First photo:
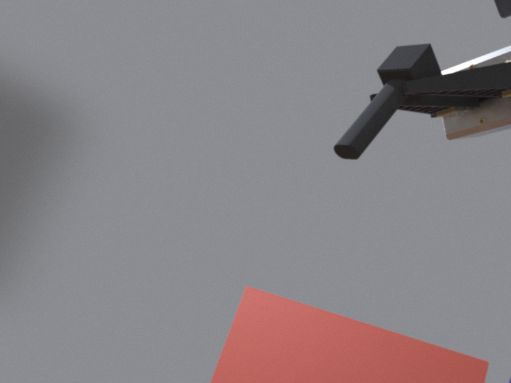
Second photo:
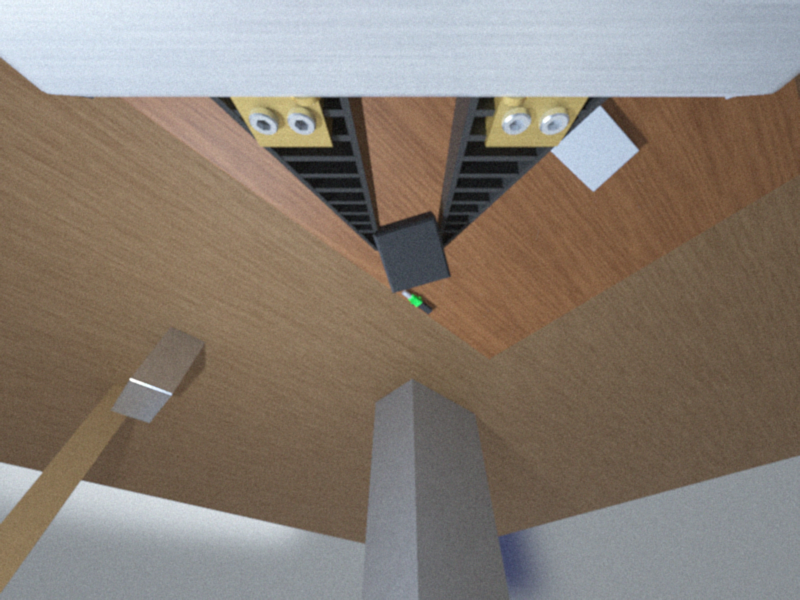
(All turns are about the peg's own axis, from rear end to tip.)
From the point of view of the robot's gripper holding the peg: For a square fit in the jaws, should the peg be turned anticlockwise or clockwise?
clockwise
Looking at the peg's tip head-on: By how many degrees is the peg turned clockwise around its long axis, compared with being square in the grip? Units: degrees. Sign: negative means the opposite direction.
17
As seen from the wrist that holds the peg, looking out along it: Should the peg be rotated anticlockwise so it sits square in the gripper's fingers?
no
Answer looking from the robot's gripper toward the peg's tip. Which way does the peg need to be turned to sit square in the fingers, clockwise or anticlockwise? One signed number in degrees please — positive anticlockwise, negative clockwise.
-17
